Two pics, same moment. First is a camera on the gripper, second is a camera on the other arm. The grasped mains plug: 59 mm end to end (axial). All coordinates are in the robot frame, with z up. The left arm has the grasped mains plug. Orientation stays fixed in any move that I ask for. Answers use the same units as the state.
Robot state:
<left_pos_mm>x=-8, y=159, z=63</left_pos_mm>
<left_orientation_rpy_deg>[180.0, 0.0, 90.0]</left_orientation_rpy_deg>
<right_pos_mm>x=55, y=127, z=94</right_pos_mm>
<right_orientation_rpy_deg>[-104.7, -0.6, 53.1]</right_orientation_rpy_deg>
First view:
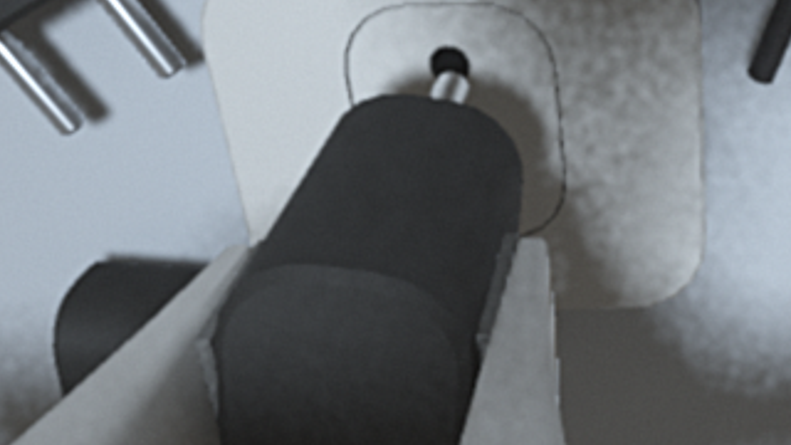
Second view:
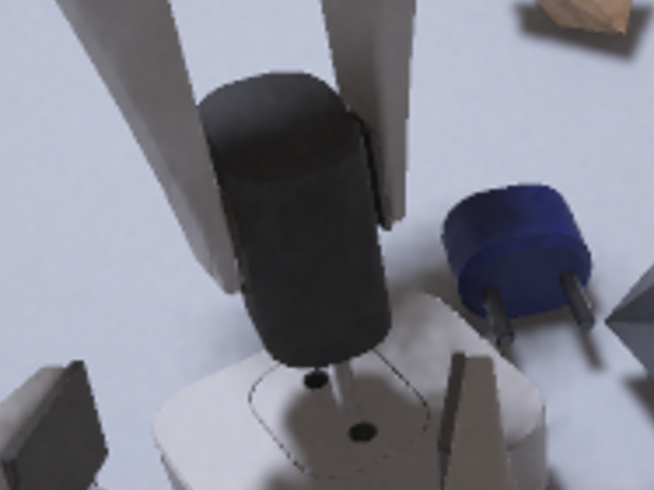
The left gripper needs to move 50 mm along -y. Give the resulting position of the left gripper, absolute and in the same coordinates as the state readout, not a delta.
x=-8, y=109, z=63
